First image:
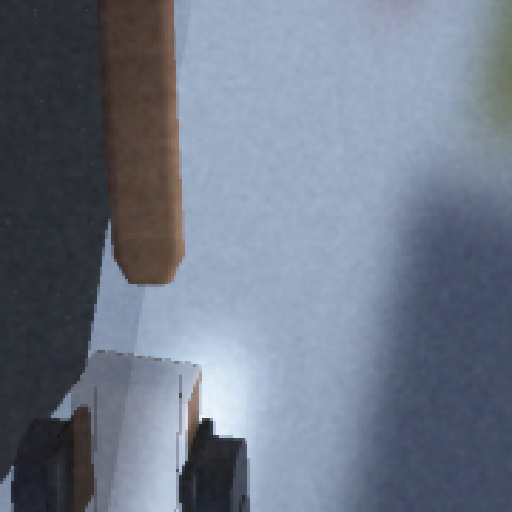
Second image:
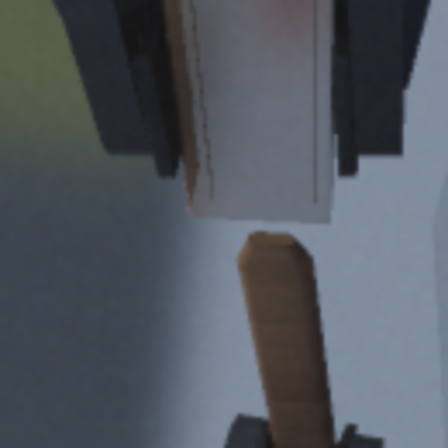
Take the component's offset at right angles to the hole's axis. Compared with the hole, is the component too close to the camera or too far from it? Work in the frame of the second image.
Too far
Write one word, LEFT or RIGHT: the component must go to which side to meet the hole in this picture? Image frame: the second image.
LEFT
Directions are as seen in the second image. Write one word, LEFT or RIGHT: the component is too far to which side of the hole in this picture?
RIGHT
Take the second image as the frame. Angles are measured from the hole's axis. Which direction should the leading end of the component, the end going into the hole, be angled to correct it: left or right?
right
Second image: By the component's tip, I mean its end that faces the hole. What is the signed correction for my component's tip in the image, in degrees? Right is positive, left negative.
4.5°
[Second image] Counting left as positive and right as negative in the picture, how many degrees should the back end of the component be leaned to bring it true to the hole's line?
4.5°
